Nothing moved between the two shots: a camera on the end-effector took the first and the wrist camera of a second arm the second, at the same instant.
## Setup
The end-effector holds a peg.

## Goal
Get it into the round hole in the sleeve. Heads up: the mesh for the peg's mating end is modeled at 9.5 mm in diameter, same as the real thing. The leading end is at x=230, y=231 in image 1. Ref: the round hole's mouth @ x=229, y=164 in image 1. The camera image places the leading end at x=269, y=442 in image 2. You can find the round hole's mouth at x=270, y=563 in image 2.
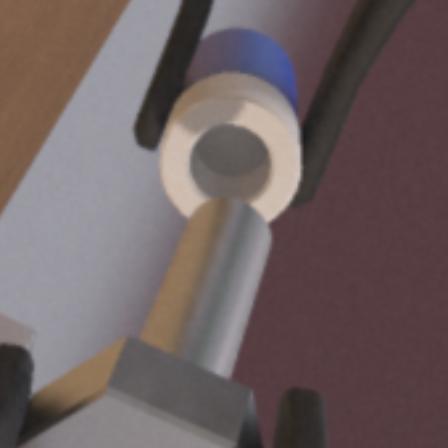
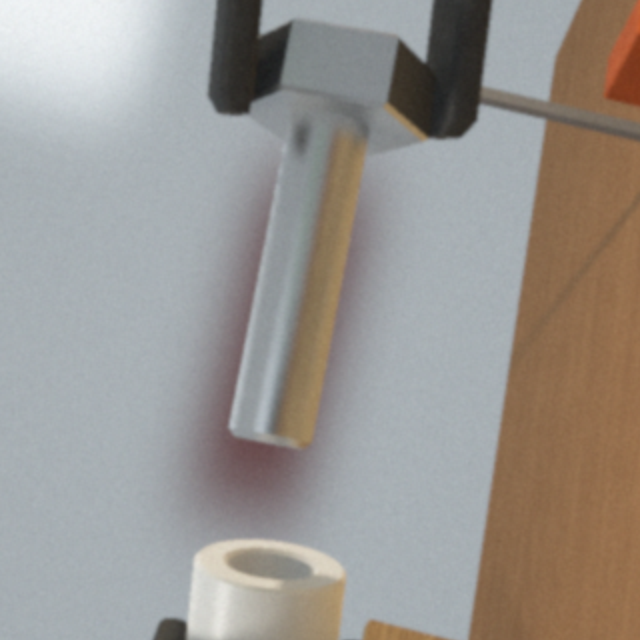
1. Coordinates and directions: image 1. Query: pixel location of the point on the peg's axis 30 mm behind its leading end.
x=171, y=392

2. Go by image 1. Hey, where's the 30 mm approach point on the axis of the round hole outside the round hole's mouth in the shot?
x=222, y=251

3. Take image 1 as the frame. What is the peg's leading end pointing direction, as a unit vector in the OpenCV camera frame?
[0.24, -0.35, 0.91]

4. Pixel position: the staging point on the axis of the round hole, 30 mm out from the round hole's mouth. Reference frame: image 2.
x=299, y=296

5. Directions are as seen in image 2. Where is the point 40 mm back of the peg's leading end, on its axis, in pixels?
x=333, y=104

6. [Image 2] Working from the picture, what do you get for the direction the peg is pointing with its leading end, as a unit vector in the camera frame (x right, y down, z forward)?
[-0.19, 0.98, -0.11]

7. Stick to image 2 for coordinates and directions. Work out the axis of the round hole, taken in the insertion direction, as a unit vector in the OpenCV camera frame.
[-0.10, 0.99, 0.13]

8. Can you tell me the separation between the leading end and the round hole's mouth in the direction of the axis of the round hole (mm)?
13 mm

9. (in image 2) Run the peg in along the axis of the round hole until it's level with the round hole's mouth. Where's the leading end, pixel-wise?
x=257, y=551

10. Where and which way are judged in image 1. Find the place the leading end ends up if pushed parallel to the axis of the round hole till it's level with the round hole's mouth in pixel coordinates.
x=232, y=196

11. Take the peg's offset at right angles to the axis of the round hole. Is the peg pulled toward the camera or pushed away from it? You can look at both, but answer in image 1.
pushed

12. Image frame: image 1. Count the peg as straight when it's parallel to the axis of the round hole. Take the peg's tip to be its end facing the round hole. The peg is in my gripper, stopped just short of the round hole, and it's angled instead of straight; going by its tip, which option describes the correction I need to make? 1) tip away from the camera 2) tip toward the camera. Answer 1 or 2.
1

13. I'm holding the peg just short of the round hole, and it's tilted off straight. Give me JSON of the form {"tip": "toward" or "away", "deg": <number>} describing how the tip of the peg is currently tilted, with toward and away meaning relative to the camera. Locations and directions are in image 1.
{"tip": "toward", "deg": 12}

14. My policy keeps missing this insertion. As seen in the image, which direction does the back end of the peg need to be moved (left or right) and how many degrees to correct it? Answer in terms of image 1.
Right, 8 degrees

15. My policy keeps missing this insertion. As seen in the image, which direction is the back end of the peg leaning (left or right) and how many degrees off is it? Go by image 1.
Left, 8 degrees

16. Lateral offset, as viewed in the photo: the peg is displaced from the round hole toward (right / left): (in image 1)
Right

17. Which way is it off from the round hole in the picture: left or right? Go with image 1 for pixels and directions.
Right

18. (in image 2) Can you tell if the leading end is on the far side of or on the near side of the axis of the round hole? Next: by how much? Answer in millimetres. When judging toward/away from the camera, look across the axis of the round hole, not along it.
far side, 4 mm

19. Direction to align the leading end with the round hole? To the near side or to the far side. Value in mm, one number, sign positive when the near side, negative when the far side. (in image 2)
+4
